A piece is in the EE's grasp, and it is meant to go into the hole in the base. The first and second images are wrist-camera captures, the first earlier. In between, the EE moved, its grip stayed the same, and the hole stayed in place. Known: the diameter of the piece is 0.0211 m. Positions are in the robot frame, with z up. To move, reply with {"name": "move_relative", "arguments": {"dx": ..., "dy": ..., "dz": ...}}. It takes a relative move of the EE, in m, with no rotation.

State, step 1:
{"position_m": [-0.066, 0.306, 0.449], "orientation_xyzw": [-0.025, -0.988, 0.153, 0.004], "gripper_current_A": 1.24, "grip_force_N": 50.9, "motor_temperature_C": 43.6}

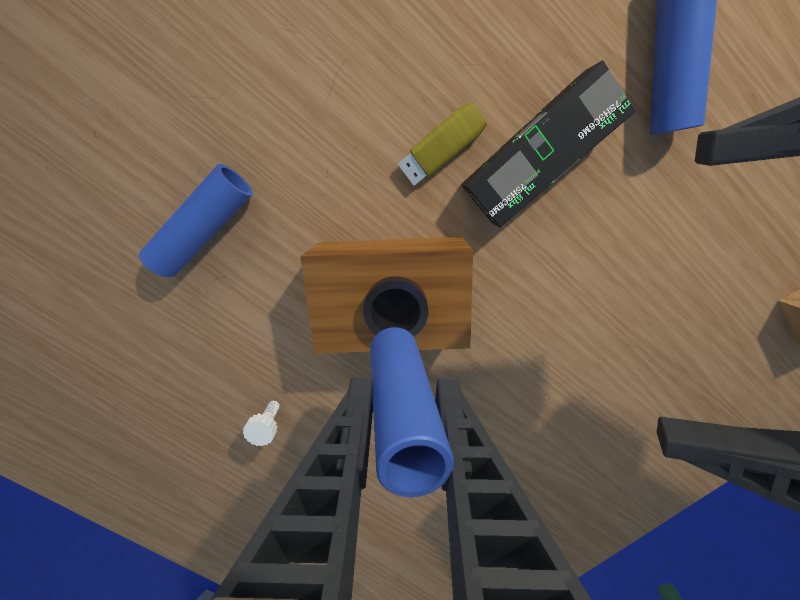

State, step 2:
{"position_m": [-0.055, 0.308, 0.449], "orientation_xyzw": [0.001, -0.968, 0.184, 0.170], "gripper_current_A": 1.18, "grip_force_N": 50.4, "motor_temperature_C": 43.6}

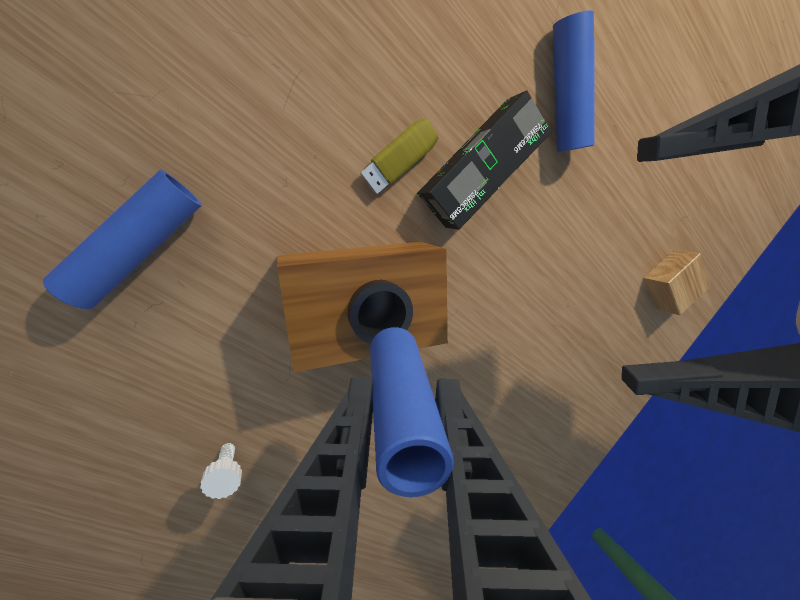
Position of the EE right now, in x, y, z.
[-0.055, 0.308, 0.449]
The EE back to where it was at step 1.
{"name": "move_relative", "arguments": {"dx": -0.011, "dy": -0.002, "dz": 0.000}}
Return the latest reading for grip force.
50.4 N
